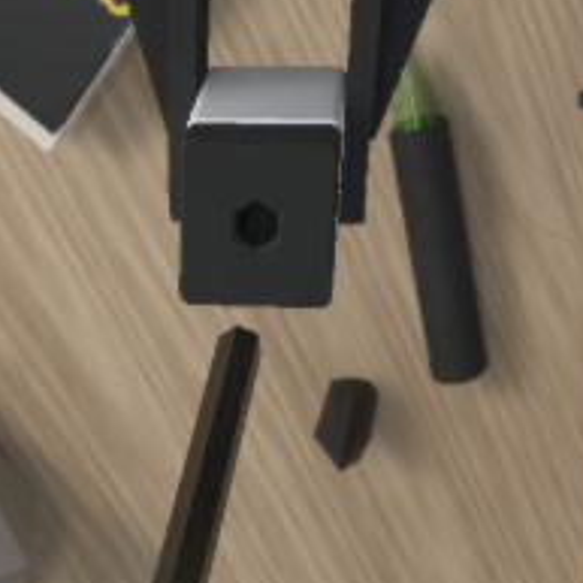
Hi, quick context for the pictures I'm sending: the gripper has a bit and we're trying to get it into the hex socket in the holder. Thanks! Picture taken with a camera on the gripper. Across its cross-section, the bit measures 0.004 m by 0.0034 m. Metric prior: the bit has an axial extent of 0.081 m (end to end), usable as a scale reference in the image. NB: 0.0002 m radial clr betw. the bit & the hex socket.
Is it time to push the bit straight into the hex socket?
Not yet. Swing the bit's tail end 11° toward the viewer, pivoting on its tip. Roll it 7° clockwise, as seen from its tail end. Move the bit 1 mm to the left and 2 mm toward the viewer. Then slide it straight in.
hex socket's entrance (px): x=256, y=226
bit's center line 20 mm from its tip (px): x=205, y=483
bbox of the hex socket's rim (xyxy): [236, 204, 277, 248]
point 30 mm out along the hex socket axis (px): x=231, y=344
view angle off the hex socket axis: 18°
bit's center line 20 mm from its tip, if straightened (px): x=220, y=442
